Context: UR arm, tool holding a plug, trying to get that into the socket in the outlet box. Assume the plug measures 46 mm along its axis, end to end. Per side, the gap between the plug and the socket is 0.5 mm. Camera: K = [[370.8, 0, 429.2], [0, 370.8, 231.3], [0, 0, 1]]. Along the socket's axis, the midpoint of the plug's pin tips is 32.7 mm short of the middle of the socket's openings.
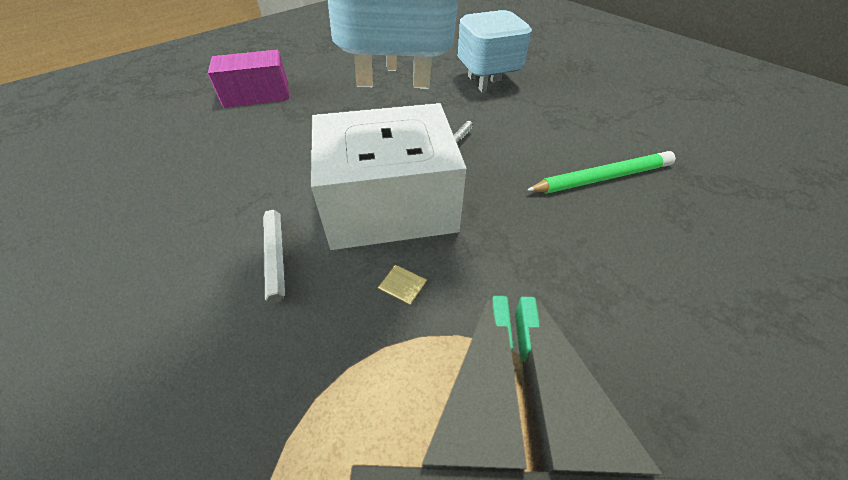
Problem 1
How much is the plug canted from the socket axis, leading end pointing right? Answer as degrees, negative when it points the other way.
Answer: -3.9
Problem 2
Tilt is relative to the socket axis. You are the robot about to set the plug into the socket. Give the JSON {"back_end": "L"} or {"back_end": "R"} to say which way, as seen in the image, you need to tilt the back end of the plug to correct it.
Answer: {"back_end": "L"}
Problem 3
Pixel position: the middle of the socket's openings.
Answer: (388, 141)
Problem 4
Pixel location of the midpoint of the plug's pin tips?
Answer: (392, 74)
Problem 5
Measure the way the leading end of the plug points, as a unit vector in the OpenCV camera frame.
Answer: [-0.08, 0.68, 0.73]
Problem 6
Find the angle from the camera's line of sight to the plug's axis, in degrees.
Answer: 65.3
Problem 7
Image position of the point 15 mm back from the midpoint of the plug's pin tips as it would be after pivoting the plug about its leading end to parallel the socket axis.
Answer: (389, 36)
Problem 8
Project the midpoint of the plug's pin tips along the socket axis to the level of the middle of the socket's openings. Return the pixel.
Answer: (396, 141)
